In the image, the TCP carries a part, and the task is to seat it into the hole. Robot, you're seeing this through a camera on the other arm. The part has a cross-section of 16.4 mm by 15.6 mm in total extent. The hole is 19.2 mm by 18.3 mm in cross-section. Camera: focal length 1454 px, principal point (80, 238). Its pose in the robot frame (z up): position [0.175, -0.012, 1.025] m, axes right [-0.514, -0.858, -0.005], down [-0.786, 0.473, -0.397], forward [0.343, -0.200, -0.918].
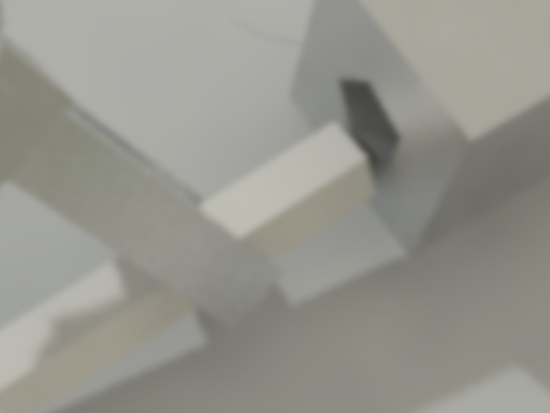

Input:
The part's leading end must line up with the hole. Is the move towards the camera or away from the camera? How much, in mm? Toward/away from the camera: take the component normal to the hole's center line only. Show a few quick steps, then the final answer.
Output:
Tip at (350, 158), hole at (369, 118)
Gap along the axis ≈ 2.4 mm
Pushed straight in, it lands at (360, 152)
Its miss has a component of 24.7 px away from the camera
Scale that way ≈ 2.1 px/mm
Offset = 24.7 / 2.1 = 11.8 mm
=> 11.8 mm towards

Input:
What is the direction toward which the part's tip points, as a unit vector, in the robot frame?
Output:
[0.02, -1.00, 0.08]

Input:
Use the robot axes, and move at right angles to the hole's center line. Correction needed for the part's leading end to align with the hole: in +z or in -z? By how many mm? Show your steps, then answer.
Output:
Move down in the image ≈ -4.8 mm, along [-0.95, 0.00, -0.32]
Move away from the camera ≈ -11.8 mm, along [0.32, 0.00, -0.95]
z: -4.8 × -0.32 + -11.8 × -0.95 = 12.7 mm
=> 12.7 mm +z

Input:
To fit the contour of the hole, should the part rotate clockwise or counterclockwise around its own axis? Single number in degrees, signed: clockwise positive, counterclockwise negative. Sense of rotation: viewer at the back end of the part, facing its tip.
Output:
+27

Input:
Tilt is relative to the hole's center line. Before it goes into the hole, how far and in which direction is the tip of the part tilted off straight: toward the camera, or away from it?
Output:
4° toward the camera

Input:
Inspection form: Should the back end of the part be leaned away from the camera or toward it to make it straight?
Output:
The back end should be leaned 4° toward the camera.

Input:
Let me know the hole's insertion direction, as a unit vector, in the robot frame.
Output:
[0.00, -1.00, 0.00]

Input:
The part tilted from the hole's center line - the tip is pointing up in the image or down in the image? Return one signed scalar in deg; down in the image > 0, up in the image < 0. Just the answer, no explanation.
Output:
-3
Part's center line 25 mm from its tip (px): (243, 225)
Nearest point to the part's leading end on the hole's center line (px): (358, 124)
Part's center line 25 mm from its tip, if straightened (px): (242, 219)
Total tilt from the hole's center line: 5°
